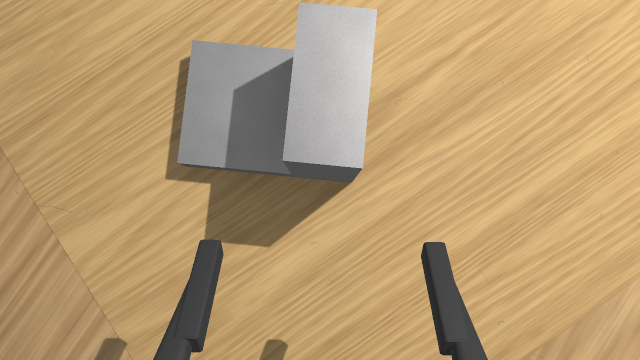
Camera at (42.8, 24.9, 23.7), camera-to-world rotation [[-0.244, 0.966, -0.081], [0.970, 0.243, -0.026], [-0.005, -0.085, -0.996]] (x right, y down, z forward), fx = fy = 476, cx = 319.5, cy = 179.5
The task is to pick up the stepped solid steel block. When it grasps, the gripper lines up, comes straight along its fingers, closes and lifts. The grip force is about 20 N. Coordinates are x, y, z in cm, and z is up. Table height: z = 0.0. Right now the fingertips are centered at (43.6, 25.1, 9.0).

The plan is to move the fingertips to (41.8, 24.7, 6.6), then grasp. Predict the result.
The fingers miss it, and close on air.

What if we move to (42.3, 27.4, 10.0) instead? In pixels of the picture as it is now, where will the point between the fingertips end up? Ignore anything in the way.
(411, 225)

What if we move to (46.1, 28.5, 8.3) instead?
(408, 349)

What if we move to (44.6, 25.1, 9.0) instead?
(314, 278)

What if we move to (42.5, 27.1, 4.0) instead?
(374, 227)
